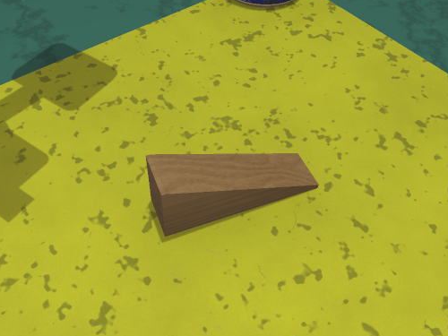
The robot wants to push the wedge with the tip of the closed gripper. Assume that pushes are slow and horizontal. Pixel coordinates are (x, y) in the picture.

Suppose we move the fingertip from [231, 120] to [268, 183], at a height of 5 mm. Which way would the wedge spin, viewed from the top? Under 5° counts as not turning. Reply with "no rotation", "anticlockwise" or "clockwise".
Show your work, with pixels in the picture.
In the picture, it goes mostly down.
The center of mass is at [215, 186]. Projected to the push's height, it's at [214, 194].
The push's line passes right of the center of mass.
Pushing down, right of the center of mass, turns it clockwise.
Answer: clockwise
